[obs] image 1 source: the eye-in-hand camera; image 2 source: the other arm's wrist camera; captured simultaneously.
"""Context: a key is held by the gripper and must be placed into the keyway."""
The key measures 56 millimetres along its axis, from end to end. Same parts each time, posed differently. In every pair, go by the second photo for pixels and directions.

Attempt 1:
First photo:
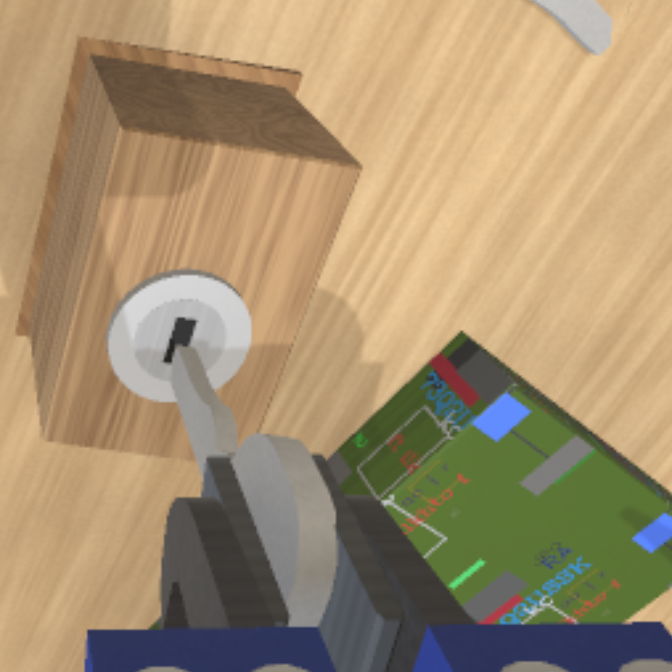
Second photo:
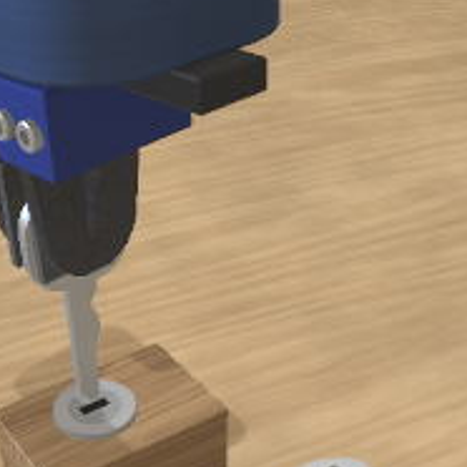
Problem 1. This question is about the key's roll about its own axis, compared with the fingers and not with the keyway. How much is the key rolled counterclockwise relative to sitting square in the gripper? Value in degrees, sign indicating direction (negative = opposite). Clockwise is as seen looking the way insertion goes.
-10
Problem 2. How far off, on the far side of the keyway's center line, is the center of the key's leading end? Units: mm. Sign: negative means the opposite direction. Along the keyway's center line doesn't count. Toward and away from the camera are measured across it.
0.0
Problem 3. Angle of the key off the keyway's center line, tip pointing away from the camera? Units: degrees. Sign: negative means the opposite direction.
0
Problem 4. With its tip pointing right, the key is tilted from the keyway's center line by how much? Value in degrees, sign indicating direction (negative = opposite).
0
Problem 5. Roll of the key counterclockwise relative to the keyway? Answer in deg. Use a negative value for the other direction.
0

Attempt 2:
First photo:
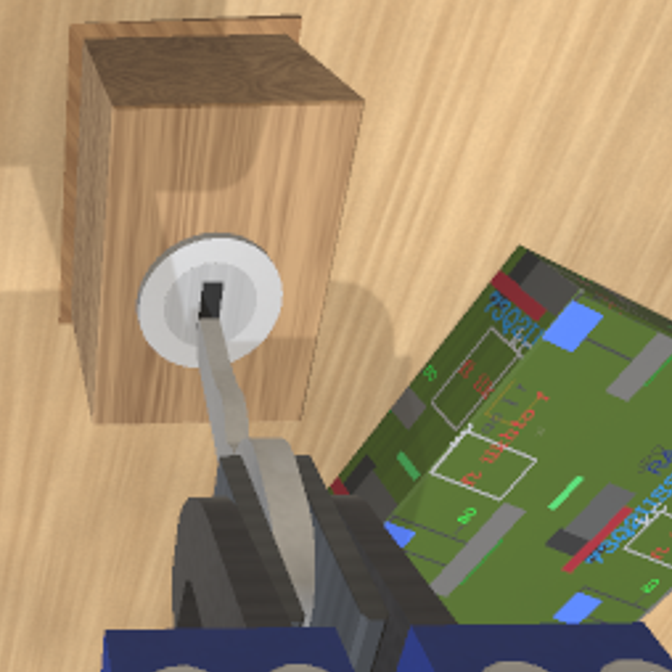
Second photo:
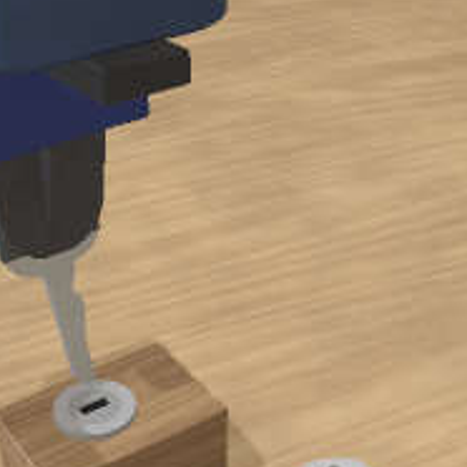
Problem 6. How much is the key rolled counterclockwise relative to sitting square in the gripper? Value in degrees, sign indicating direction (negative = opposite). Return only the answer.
0
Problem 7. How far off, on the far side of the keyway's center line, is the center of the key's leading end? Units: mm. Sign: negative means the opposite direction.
+1.7
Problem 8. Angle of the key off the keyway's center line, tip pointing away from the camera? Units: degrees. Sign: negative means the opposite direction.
-1
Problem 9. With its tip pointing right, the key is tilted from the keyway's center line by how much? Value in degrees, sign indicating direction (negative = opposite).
+7
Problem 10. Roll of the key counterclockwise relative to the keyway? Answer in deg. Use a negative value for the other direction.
0

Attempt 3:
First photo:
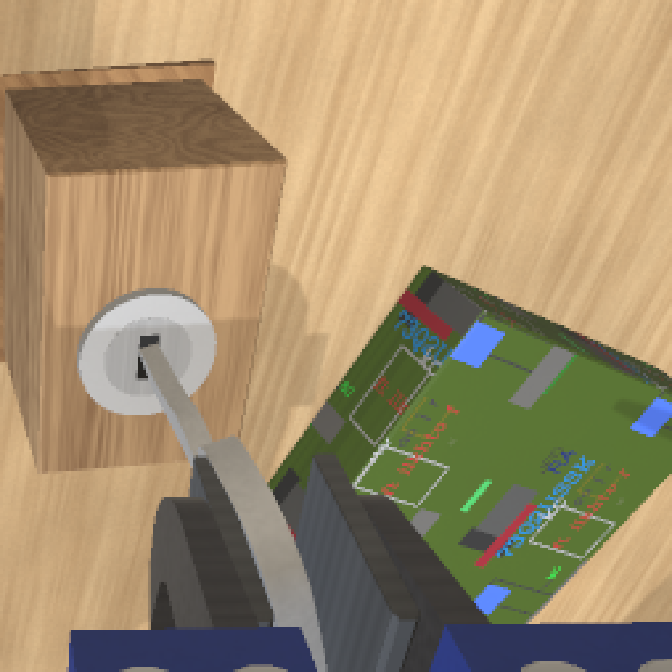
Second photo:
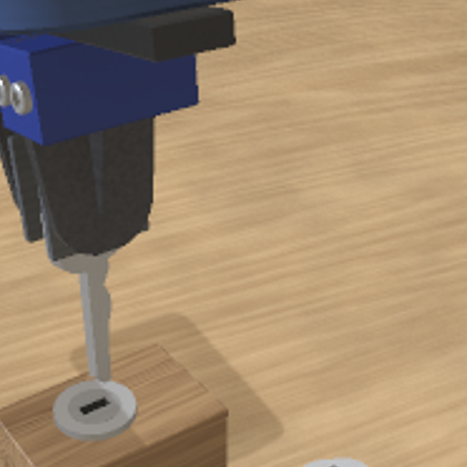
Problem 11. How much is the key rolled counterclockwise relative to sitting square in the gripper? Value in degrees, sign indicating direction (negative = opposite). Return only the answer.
+18
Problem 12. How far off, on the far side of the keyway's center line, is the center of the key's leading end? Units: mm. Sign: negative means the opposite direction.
+3.2
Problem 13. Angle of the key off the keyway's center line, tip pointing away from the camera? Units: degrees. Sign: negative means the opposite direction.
-1
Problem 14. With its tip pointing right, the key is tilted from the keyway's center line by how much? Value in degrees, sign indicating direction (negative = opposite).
-1
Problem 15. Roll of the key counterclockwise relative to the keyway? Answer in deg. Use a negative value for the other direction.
+18
